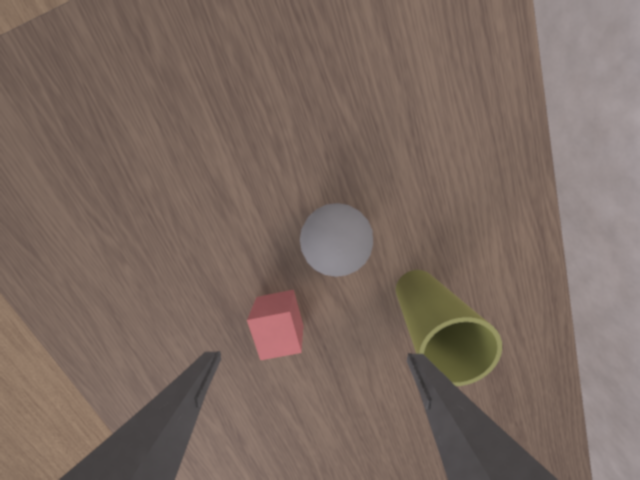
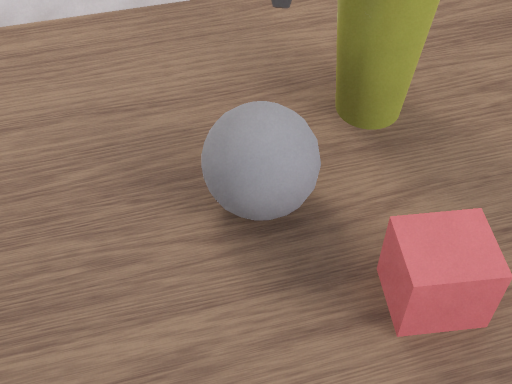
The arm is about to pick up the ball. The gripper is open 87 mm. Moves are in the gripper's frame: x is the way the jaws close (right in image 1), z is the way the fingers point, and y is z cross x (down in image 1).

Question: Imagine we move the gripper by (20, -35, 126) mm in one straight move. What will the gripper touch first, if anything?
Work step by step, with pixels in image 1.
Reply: Path of the gripper's tip: (314, 355) to (340, 219)
Height above the table: 178 mm to 52 mm
Nothing is in the way.
Answer: Nothing
